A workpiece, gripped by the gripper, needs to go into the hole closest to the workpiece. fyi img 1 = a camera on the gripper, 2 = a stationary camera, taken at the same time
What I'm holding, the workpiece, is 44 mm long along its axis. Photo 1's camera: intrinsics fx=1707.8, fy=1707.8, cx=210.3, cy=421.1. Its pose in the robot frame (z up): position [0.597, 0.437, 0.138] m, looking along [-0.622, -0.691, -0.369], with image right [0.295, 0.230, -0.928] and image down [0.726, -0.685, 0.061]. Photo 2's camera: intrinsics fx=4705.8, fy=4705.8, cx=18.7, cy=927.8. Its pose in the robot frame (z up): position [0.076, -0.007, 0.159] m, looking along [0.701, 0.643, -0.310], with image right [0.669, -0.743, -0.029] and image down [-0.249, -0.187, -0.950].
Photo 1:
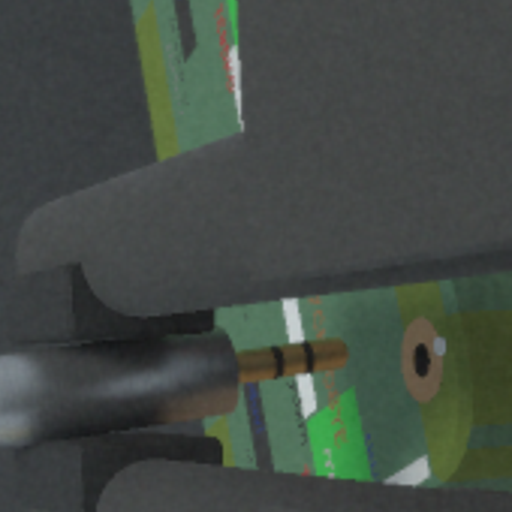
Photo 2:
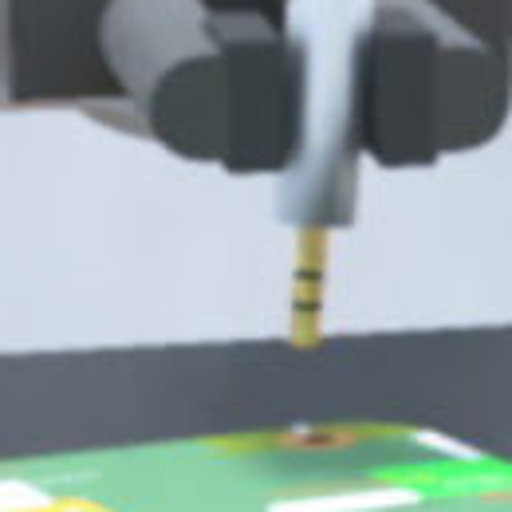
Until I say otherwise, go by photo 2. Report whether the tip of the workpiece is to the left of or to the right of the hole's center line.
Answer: left

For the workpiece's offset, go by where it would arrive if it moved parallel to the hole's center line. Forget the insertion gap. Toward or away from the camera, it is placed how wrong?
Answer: Too far away from the camera

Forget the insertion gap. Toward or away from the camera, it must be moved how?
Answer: Toward the camera

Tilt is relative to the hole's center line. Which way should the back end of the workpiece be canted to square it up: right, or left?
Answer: It should be canted left.
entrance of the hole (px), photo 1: [421, 360]
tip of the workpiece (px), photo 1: [343, 351]
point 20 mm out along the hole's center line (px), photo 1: [255, 369]
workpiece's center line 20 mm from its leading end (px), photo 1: [168, 377]
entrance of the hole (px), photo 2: [318, 439]
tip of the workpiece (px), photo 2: [303, 345]
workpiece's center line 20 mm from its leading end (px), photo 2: [317, 166]
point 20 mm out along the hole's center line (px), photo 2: [316, 261]
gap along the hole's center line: 10 mm
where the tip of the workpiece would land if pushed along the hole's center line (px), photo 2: [304, 436]
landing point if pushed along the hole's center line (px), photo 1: [429, 347]
